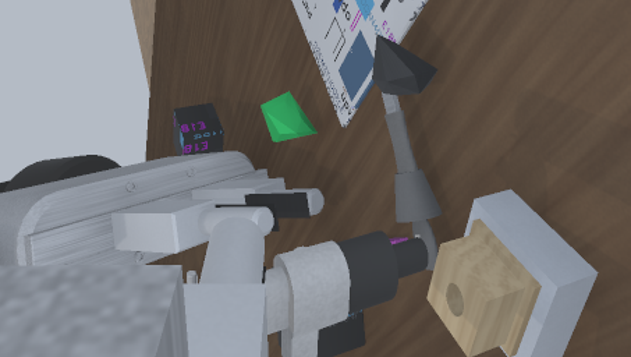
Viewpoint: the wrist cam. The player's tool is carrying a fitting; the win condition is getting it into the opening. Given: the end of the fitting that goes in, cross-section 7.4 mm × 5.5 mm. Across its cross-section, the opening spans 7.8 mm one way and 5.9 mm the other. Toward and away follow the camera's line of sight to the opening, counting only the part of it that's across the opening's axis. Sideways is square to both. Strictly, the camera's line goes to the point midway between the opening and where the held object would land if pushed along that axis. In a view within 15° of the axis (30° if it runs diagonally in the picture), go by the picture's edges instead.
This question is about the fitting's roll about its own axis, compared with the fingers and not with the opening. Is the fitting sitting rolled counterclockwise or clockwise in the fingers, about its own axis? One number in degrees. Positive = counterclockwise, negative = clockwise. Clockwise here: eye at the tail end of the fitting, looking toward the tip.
-3
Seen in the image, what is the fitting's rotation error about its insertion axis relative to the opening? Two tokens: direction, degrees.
anticlockwise 8
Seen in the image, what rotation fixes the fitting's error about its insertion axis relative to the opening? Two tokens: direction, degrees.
clockwise 8
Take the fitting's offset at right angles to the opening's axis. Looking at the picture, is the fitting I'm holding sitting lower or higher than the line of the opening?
higher
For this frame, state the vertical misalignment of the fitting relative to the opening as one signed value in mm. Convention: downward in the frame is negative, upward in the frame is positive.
+10.4 mm
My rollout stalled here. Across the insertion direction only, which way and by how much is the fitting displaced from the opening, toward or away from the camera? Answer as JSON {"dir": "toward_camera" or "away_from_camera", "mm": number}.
{"dir": "toward_camera", "mm": 7.0}
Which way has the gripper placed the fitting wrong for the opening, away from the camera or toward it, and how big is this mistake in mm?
Toward the camera, 7.0 mm.
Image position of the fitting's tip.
(420, 253)
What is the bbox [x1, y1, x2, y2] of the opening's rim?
[445, 283, 463, 316]
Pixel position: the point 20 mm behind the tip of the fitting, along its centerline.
(336, 280)
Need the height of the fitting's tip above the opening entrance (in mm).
7.7
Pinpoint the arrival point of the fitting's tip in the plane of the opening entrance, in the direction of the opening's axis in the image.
(450, 244)
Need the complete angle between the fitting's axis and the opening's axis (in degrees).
1
